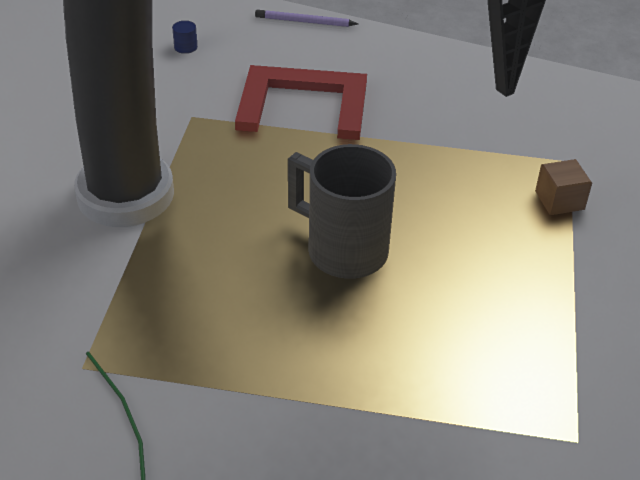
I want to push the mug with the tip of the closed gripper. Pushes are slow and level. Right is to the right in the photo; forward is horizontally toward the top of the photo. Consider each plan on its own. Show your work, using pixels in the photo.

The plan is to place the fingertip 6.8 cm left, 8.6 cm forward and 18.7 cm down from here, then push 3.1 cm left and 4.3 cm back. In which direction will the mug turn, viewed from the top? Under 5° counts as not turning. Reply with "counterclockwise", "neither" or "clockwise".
Center of mass: (344, 213)
Path: (388, 203) to (356, 235)
Looking along the push, its line passes 0.8 cm left of the center of mass.
Pushing on the left turns it clockwise.
Answer: clockwise

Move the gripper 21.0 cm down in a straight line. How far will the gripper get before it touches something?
Path of the gripper's tip: (504, 91) to (468, 290)
Height above the table: 20.0 cm to -1.1 cm
After 20.0 cm, a finger hits the table at (466, 278).
Answer: About 20.0 cm

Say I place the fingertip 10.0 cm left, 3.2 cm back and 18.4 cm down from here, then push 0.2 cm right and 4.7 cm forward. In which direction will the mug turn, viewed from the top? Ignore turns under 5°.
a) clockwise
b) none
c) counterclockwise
Center of mass: (344, 213)
Path: (357, 295) to (357, 255)
Looking along the push, its line passes 1.2 cm right of the center of mass.
Pushing on the right turns it counterclockwise.
Answer: c

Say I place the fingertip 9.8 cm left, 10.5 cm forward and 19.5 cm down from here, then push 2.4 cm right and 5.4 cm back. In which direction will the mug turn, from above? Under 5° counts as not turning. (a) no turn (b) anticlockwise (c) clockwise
Center of mass: (344, 213)
Path: (354, 196) to (383, 235)
Looking along the push, its line passes 3.7 cm left of the center of mass.
Pushing on the left turns it clockwise.
Answer: c
